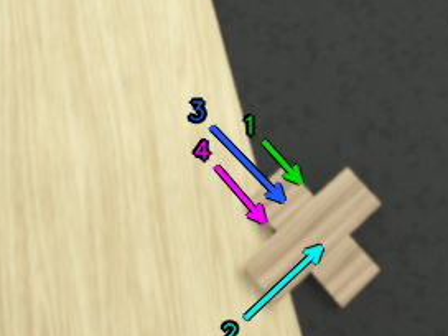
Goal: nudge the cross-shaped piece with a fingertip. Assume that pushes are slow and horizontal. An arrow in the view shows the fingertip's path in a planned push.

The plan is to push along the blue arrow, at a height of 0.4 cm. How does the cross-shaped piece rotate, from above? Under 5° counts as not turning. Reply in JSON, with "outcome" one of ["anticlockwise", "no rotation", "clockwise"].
{"outcome": "no rotation"}
